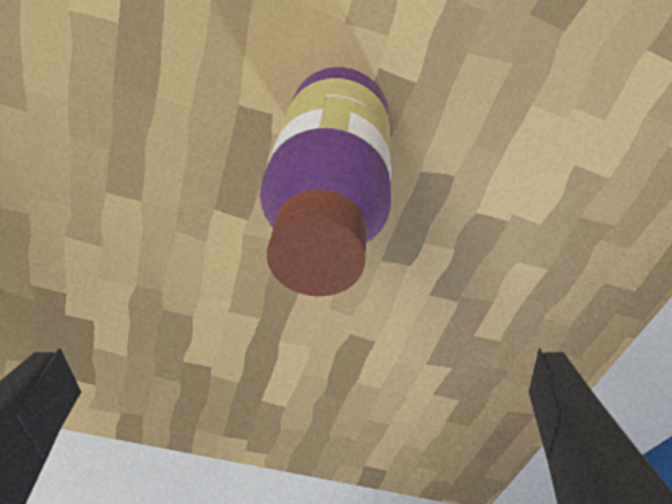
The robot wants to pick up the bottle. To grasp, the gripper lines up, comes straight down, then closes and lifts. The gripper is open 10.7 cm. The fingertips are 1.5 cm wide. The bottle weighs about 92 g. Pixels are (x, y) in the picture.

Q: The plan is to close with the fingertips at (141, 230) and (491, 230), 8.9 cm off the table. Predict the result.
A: It's held firmly, and lifts cleanly.
